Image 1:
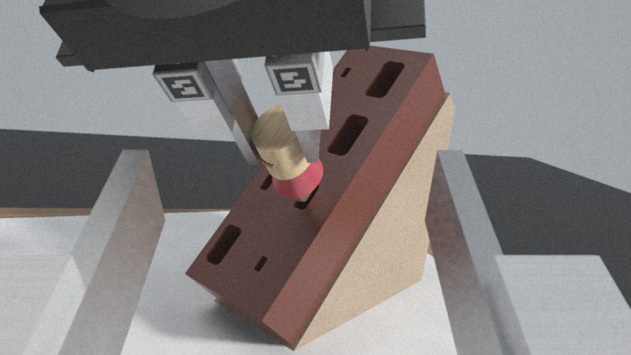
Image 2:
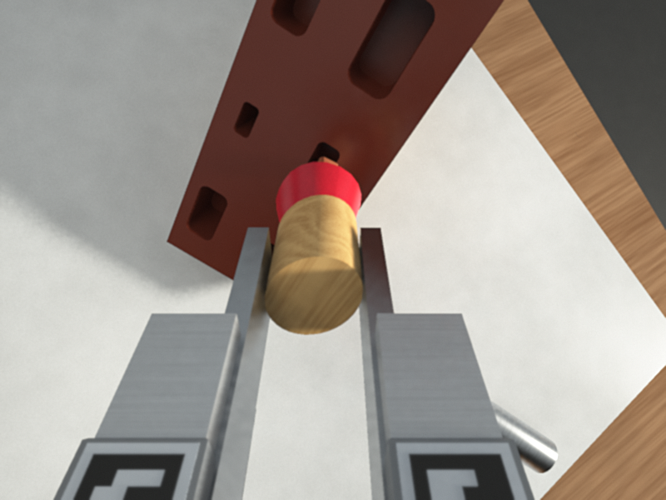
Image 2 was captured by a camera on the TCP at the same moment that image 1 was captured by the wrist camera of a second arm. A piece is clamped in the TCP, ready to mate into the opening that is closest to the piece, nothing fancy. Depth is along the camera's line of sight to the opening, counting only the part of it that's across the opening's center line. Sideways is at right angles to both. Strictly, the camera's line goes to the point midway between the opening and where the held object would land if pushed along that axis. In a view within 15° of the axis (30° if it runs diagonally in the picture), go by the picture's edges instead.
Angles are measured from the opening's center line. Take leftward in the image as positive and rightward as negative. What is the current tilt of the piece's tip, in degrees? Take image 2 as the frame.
12°
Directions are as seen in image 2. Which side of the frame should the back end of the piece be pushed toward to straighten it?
Left
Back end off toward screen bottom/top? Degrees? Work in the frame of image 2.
Toward screen bottom, 7°
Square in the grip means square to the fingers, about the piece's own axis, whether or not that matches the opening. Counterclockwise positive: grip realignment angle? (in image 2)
+29°
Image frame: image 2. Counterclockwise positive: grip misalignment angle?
-29°
